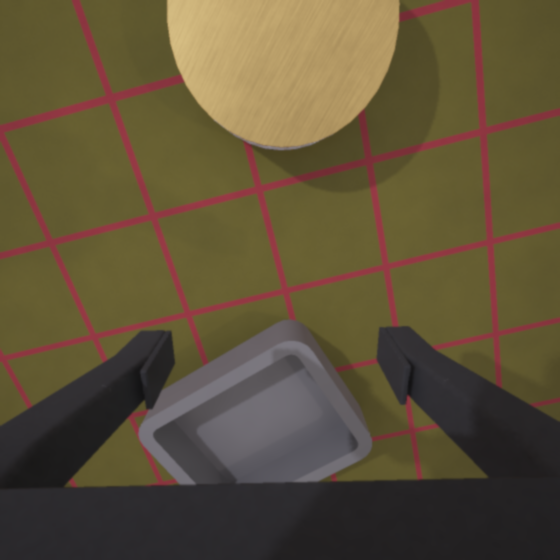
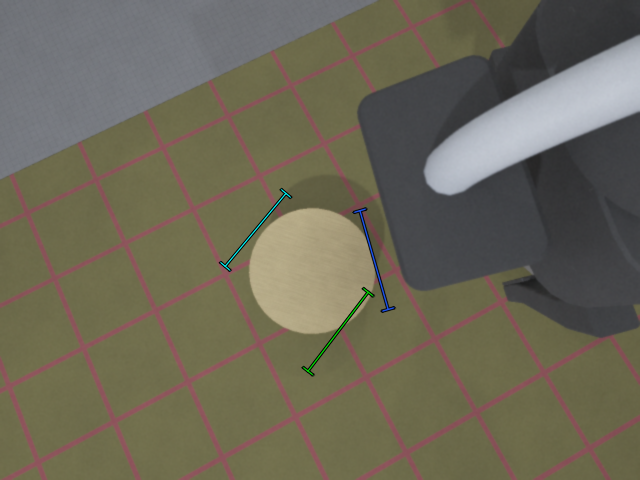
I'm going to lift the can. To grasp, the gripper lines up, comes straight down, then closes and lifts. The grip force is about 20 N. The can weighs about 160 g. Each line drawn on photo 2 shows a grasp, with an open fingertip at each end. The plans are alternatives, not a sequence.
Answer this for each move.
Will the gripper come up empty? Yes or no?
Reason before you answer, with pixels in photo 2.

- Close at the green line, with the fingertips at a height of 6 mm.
Open fingertips: (308, 371) and (368, 292)
Way in: a finger hits the can at (366, 281).
Answer: Yes

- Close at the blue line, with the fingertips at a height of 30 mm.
Open fingertips: (359, 210) and (388, 309)
Way in: clear.
The fingers overlap it by 5 mm from their tips.
They meet a corner or a slope.
That's too steep for friction to hold.
Answer: Yes
